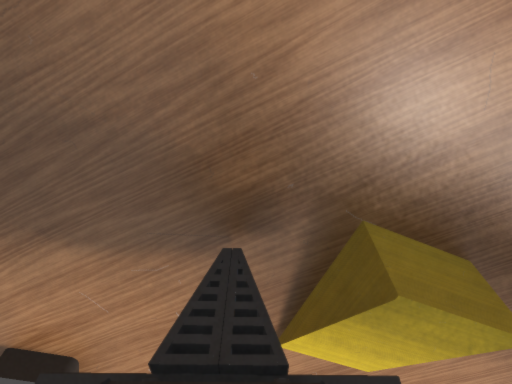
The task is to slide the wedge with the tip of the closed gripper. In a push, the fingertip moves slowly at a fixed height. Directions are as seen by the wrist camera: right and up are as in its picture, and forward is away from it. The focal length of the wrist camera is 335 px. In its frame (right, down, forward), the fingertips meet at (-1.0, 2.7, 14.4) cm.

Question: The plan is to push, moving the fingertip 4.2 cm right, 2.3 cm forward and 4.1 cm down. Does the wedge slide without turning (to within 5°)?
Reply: No

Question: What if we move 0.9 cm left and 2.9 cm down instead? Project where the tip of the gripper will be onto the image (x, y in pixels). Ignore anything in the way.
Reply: (212, 323)

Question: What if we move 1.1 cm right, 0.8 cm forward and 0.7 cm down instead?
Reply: (258, 268)

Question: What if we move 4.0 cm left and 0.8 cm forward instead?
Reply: (145, 252)

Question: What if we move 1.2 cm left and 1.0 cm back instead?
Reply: (200, 260)
